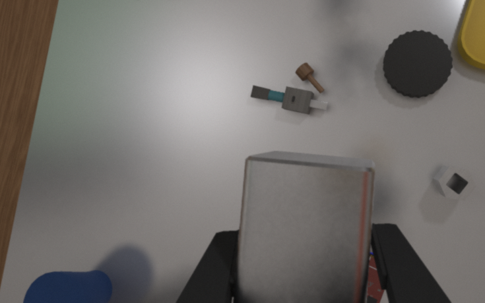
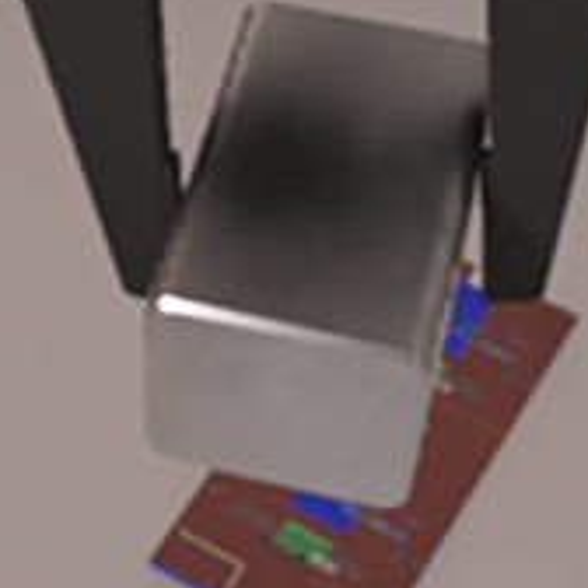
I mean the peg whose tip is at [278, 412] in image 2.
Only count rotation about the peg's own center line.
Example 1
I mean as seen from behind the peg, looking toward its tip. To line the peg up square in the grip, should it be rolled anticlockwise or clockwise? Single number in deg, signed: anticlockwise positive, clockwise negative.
-10
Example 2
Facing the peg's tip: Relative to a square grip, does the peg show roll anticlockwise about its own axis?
no
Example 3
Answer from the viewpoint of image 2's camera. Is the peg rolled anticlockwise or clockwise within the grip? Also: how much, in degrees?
clockwise, 10°
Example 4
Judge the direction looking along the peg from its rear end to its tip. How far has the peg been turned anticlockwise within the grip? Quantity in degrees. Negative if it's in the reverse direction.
+10
